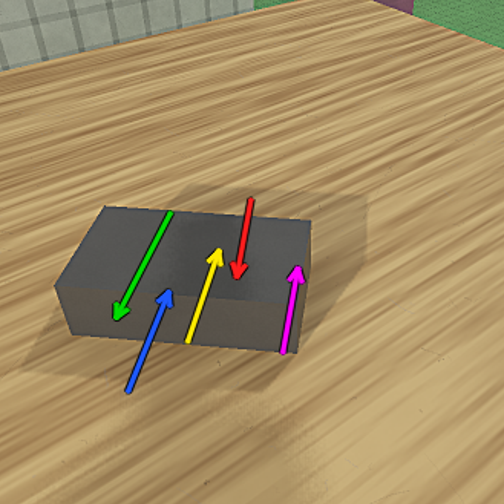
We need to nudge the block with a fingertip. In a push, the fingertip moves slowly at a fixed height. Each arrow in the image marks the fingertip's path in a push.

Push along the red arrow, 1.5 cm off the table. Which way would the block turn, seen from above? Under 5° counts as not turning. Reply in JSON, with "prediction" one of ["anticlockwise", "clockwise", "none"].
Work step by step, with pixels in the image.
The push goes from [251, 199] to [236, 276].
In the image, it goes mostly down.
The center of mass is at [195, 275].
The push's line passes right of the center of mass.
Pushing down, right of the center of mass, turns it clockwise.
Answer: {"prediction": "clockwise"}
